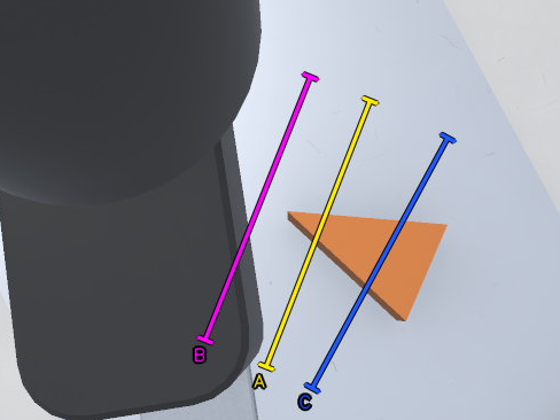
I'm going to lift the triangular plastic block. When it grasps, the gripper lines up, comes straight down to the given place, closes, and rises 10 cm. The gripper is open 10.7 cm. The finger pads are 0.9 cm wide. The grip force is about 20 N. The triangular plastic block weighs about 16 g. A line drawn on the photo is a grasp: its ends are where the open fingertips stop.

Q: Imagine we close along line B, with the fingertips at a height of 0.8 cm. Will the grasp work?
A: No.
